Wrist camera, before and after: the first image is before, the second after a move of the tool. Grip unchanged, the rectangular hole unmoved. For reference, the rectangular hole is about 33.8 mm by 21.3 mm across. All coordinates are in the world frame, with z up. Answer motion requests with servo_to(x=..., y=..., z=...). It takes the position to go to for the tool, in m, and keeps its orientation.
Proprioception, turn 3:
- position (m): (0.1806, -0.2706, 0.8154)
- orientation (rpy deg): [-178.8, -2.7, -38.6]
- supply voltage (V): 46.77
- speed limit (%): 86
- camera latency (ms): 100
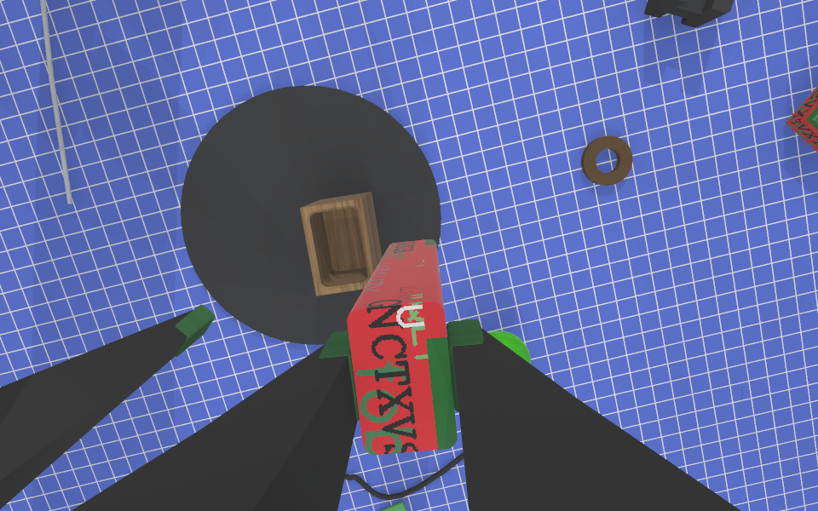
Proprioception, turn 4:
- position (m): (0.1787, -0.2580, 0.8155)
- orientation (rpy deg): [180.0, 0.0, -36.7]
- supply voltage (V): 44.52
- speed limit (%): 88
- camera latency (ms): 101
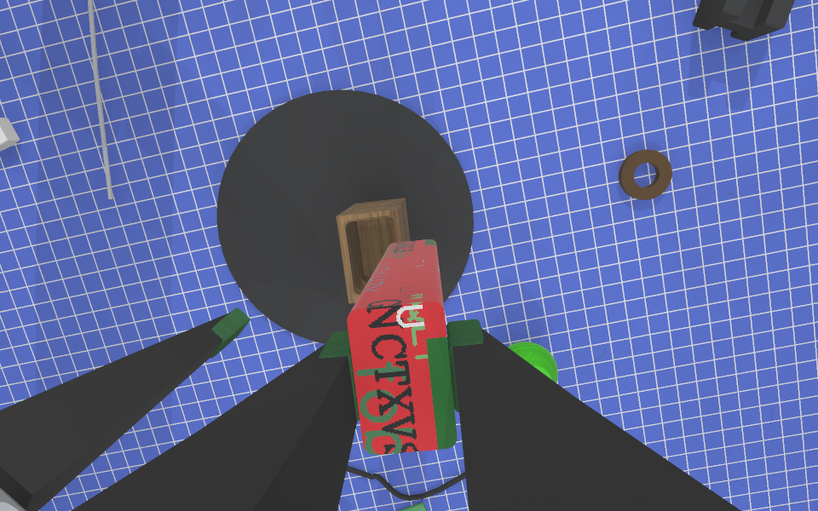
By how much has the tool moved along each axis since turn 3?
(-0.0019, 0.0126, 0.0001)
